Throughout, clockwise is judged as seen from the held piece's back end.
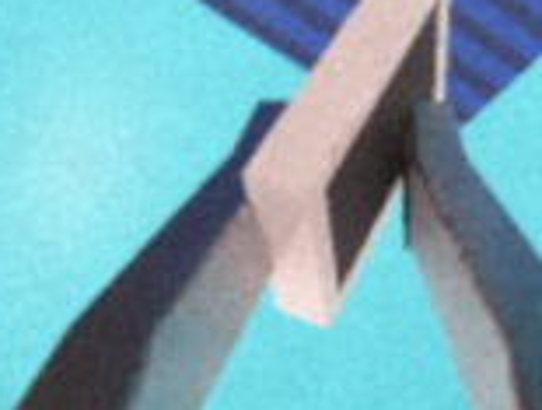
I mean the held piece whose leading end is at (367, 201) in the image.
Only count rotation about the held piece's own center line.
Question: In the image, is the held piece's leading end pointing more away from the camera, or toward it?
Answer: Away

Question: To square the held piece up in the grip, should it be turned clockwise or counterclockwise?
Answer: Counterclockwise
